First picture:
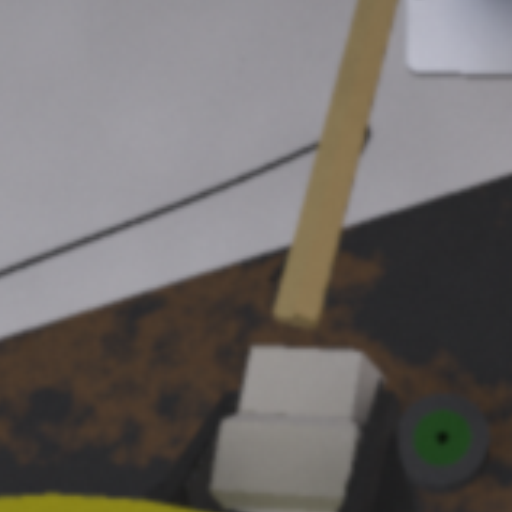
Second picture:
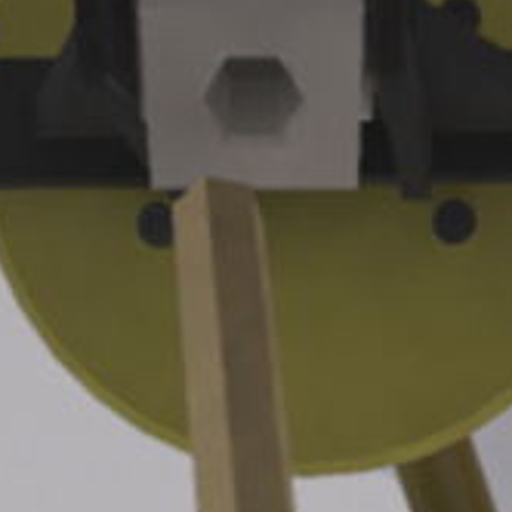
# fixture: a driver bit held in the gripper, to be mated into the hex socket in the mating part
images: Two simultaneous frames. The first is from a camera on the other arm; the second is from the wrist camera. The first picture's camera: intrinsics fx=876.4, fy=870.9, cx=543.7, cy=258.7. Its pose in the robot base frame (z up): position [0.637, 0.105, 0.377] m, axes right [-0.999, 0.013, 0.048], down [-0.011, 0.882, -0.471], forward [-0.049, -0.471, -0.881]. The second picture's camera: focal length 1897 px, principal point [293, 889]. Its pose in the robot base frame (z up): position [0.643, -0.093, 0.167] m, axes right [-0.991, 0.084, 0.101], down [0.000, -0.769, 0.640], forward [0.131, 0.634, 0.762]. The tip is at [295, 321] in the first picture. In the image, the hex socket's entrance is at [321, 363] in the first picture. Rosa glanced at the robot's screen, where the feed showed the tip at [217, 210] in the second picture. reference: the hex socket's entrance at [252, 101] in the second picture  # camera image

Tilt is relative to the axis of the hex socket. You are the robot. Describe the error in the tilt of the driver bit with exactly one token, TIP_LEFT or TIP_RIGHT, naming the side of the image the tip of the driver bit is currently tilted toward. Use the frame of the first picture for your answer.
TIP_LEFT

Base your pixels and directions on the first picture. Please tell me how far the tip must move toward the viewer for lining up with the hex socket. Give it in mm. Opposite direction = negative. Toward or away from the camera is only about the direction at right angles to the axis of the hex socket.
-5.3

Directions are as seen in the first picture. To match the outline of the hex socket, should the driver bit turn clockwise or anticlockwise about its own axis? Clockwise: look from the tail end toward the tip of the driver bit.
anticlockwise

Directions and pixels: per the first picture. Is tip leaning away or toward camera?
away

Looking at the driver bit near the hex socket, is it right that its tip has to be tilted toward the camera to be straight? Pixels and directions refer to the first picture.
Yes
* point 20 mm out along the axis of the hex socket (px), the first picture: [340, 251]
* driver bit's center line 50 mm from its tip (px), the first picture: [364, 54]
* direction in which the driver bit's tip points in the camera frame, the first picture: [-0.15, 0.93, -0.34]
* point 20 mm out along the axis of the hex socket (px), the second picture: [249, 258]
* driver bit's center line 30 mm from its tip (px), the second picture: [243, 474]
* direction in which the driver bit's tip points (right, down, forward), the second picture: [-0.08, -0.84, 0.53]
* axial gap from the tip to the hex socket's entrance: 4.7 mm
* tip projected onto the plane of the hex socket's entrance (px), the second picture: [218, 175]
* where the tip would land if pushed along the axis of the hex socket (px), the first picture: [290, 350]
